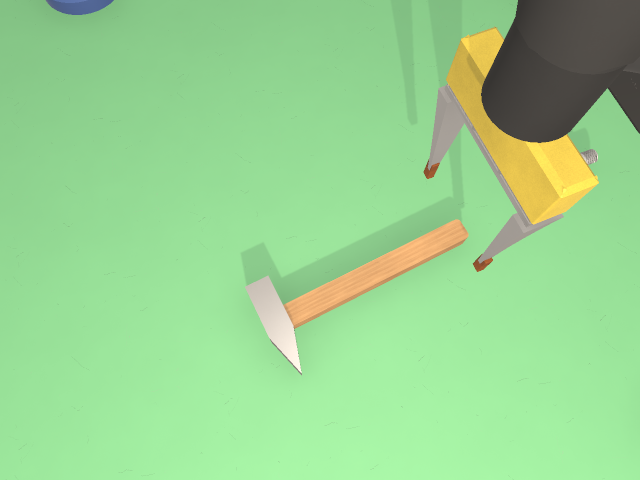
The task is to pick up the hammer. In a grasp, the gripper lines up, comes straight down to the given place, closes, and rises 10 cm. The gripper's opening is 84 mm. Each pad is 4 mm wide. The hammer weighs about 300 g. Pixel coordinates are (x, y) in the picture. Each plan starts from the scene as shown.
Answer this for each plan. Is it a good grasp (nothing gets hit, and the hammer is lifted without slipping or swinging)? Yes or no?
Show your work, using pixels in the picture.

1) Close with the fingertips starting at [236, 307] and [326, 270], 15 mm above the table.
Way in: clear.
The fingers overlap it by 7 mm from their tips.
Width at the pads: 22 mm
Once gripped, the pads press on it about 5° from head-on.
Weight: about 300 g
Center of mass: [287, 313], 25 mm horizontally from the middle of where it's gripped
The pads can hold that.
Answer: Yes

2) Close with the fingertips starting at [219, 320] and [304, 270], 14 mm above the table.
Way in: clear.
The fingers overlap it by 8 mm from their tips.
Width at the pads: 22 mm
Once gripped, the pads press on it about 5° from head-on.
Weight: about 300 g
Center of mass: [287, 313], 27 mm horizontally from the middle of where it's gripped
The pads can hold that.
Answer: Yes
